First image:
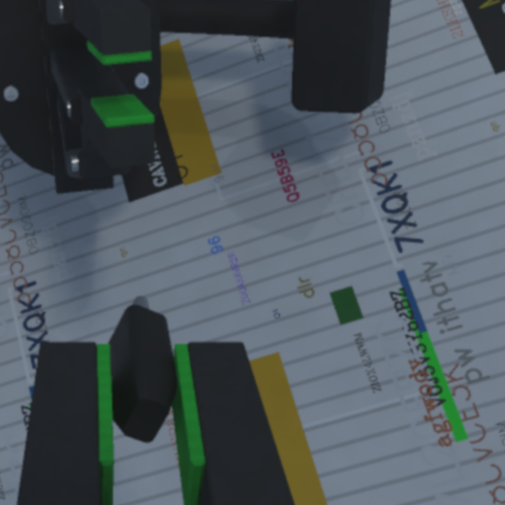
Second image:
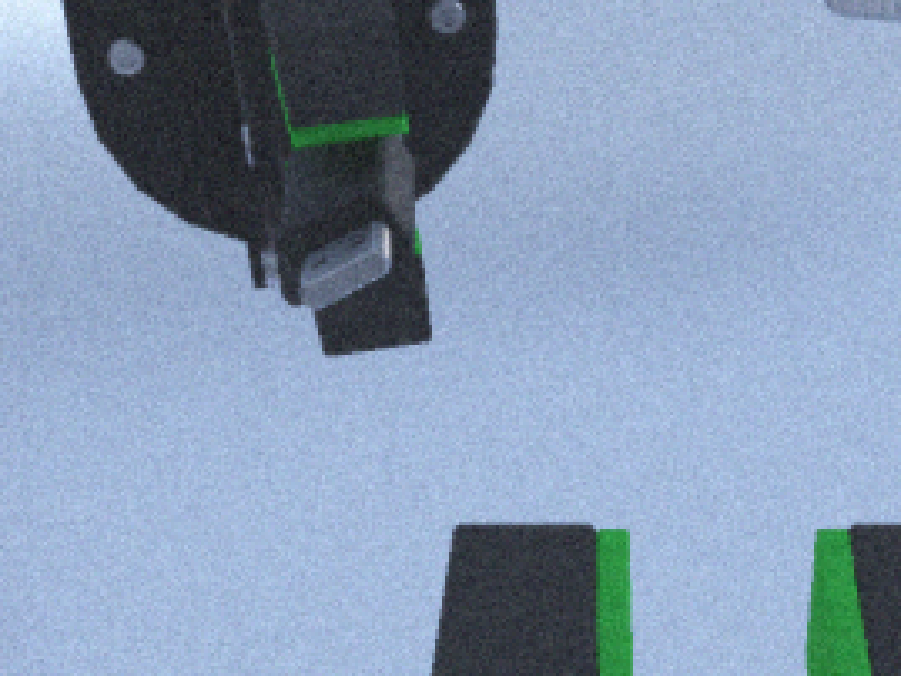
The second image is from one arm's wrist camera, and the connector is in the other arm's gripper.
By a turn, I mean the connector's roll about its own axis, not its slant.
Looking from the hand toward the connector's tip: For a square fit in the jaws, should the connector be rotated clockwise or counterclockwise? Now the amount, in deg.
Counterclockwise, 23.4 degrees
